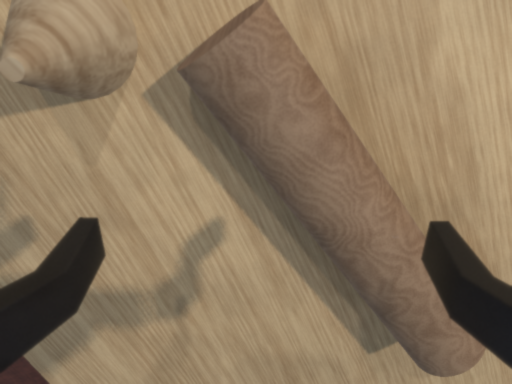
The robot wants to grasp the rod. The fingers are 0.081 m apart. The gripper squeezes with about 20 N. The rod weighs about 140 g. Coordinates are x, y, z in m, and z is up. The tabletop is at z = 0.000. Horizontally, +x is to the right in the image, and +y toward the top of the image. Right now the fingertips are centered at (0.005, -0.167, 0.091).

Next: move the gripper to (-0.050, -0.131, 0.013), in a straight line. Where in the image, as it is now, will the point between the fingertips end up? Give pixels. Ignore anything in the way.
(114, 32)

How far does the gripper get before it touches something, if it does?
About 0.058 m

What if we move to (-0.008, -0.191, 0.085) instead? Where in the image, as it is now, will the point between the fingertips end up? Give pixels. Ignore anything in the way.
(215, 295)

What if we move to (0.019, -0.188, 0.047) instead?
(302, 216)
